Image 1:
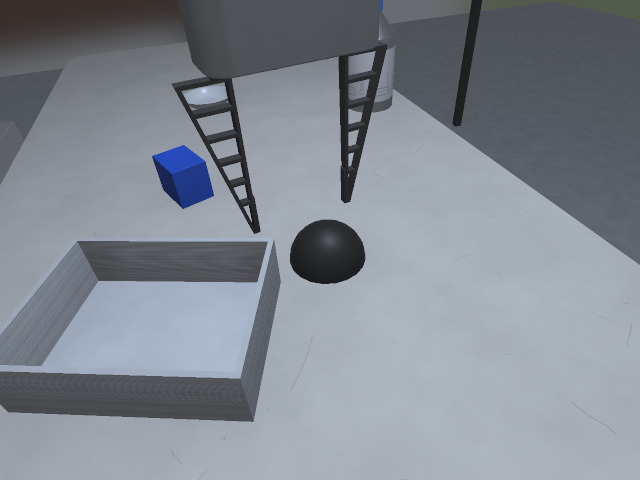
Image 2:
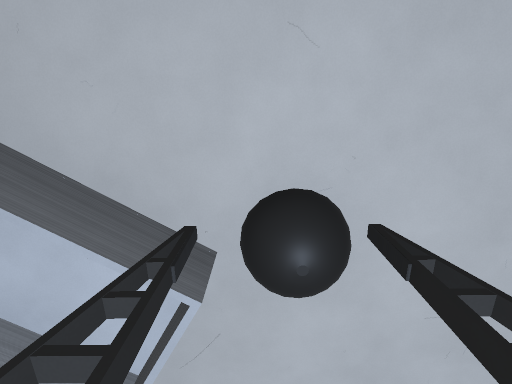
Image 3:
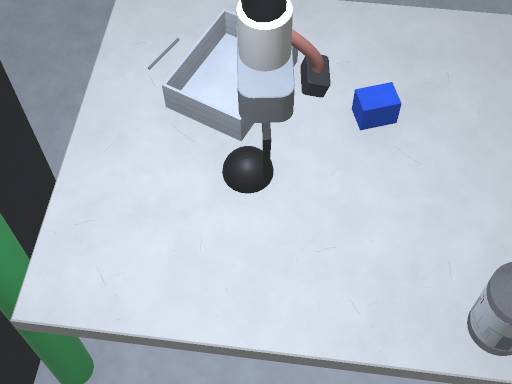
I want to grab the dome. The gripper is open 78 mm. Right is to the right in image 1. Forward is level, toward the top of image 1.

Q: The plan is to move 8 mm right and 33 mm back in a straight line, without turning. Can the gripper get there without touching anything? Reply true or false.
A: false
